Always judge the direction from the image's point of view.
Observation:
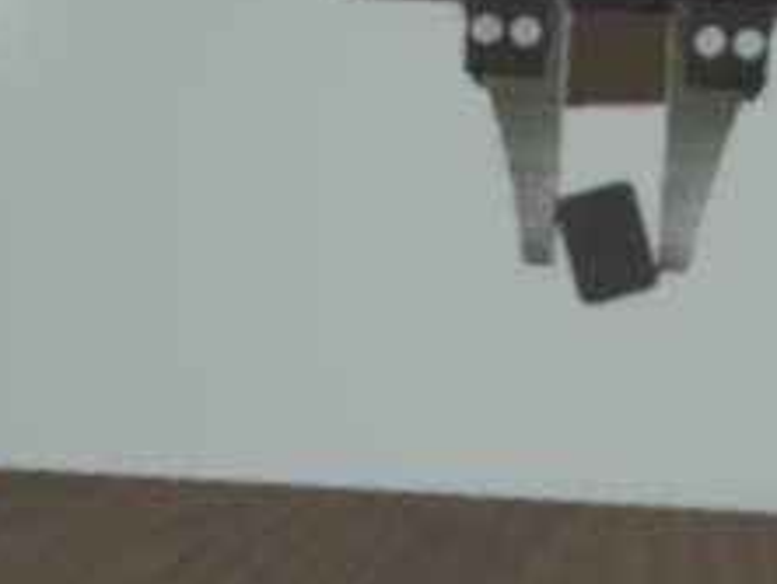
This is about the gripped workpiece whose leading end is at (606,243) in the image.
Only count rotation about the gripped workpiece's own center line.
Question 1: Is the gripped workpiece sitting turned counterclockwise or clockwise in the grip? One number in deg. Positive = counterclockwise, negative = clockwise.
19
